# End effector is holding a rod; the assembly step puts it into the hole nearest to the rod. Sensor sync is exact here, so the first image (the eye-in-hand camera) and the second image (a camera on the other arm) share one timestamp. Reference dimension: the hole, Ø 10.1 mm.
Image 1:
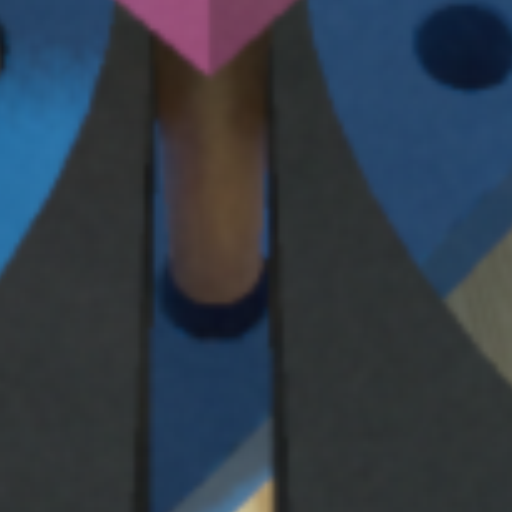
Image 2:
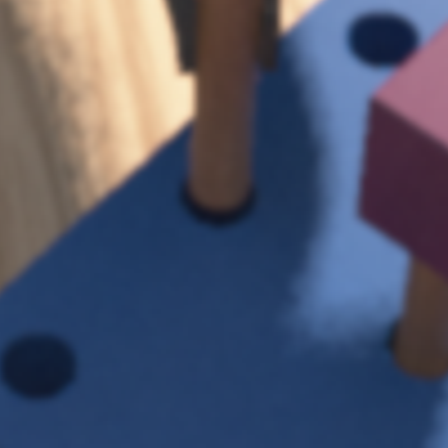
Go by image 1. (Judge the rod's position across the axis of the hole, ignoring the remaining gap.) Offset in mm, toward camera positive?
-0.9 mm

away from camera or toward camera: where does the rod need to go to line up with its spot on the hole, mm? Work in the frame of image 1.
toward camera, 0.9 mm

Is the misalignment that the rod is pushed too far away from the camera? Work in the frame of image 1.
Yes
